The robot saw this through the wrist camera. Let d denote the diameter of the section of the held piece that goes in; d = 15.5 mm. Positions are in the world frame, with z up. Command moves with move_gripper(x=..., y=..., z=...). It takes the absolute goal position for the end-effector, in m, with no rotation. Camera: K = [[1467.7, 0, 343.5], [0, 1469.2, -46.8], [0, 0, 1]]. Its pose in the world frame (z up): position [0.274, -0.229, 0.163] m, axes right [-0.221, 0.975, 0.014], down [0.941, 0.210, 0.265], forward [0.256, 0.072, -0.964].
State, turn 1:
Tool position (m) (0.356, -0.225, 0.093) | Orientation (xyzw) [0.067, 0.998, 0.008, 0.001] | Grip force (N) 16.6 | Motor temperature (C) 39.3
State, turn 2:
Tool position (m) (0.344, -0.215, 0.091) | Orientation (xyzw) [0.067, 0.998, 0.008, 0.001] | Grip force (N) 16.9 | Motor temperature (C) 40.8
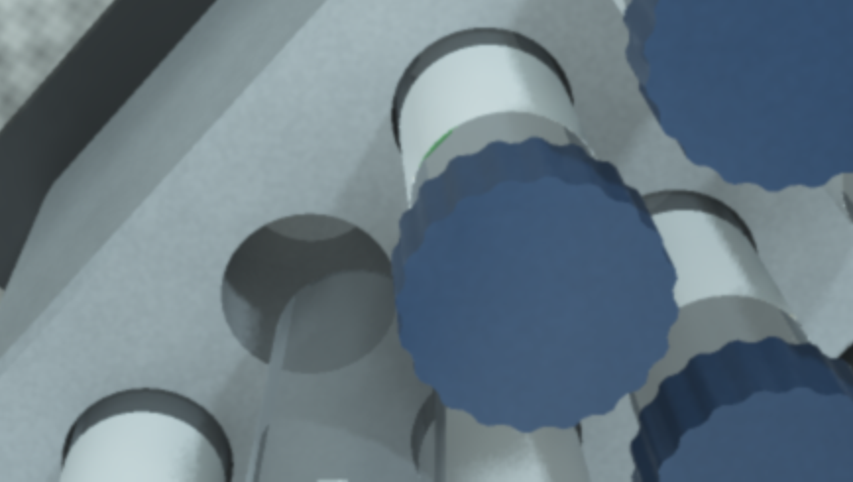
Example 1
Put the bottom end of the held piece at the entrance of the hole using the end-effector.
move_gripper(x=0.343, y=-0.220, z=0.086)

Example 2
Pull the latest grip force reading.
16.9 N

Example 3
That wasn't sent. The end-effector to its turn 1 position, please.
move_gripper(x=0.356, y=-0.225, z=0.093)
